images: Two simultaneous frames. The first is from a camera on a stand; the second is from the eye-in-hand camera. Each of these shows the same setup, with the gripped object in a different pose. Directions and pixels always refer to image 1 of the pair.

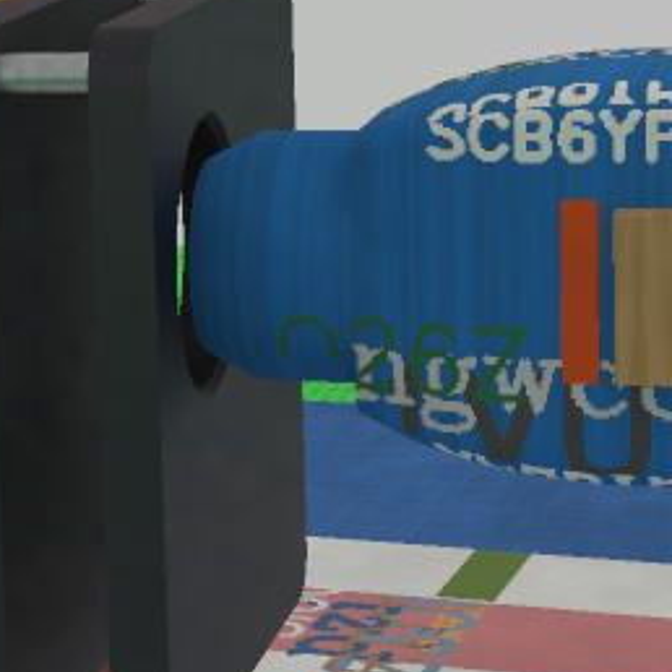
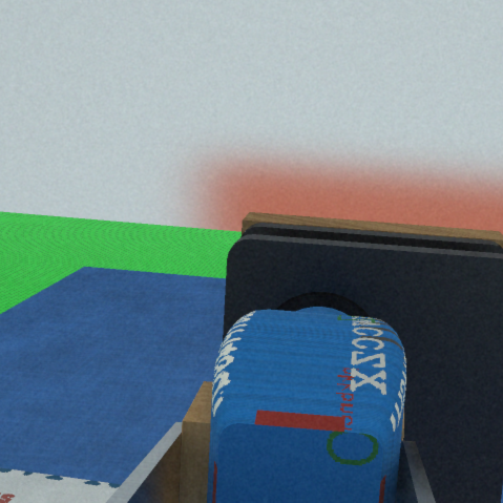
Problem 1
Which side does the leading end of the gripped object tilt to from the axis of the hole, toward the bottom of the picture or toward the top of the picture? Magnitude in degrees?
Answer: 0 deg
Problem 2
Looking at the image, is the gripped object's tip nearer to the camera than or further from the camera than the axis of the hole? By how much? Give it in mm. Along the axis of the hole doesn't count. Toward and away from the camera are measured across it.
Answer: 0.0 mm

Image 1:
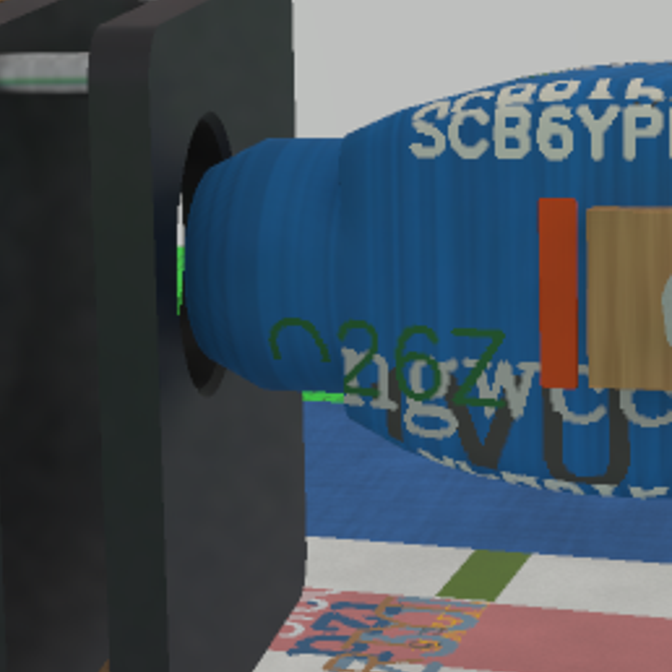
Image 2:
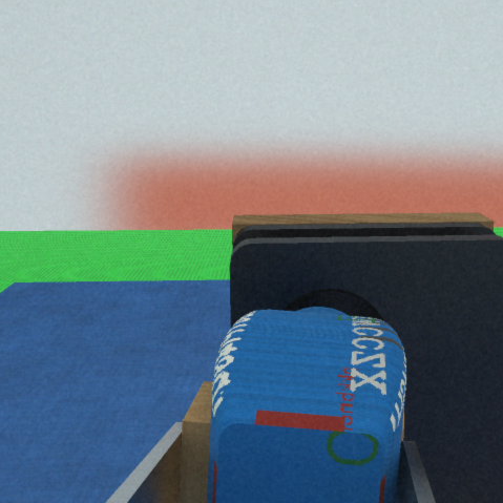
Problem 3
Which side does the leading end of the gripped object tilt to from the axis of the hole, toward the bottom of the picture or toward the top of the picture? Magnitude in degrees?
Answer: Up, 1 deg
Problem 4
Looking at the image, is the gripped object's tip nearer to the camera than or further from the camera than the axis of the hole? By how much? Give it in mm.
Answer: Nearer, 2.6 mm

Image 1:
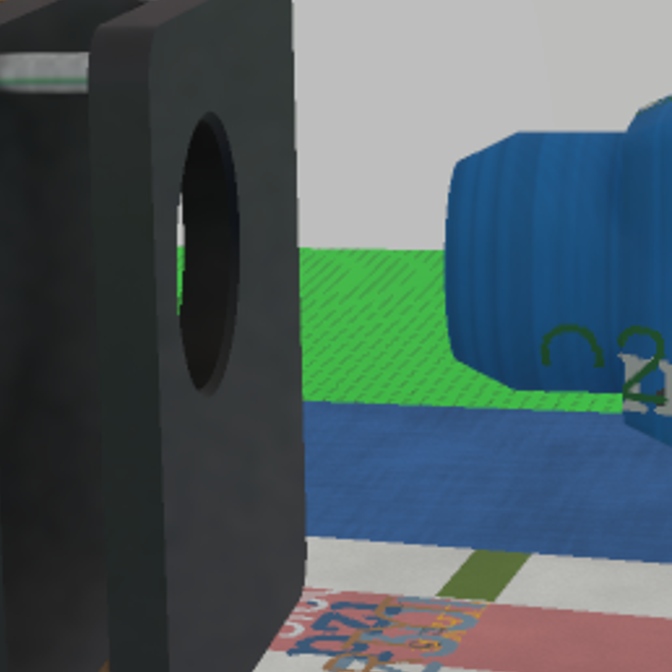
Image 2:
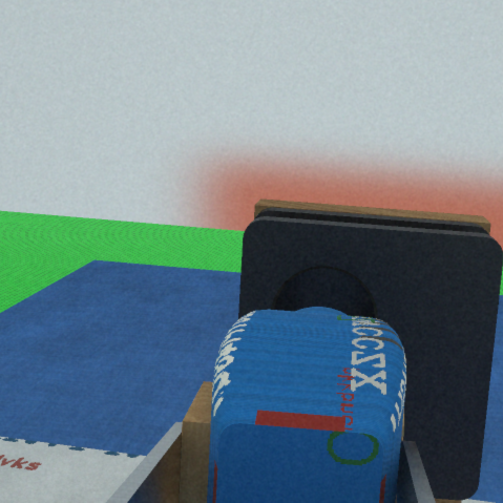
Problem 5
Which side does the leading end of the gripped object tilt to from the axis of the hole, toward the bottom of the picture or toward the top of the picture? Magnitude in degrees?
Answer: 0 deg
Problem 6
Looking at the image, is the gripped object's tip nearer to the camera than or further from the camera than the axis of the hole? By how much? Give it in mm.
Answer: Further, 0.1 mm

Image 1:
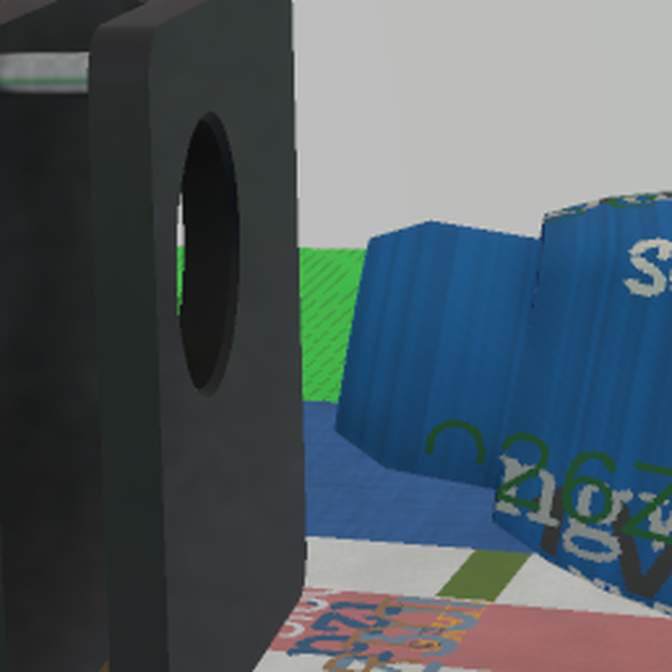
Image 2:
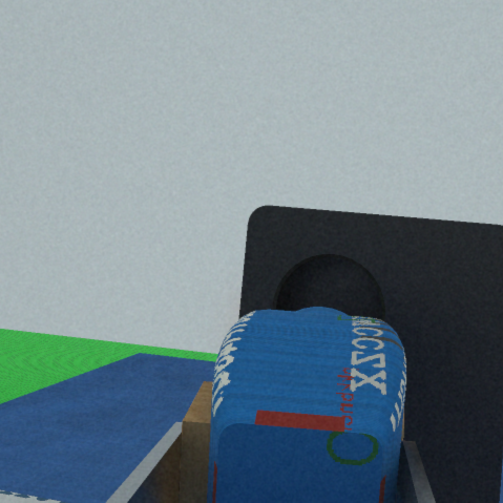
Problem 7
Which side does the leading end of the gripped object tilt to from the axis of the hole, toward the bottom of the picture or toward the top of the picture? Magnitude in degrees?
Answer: Up, 9 deg
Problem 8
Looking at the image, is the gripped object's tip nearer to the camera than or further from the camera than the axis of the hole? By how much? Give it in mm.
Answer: Further, 2.6 mm
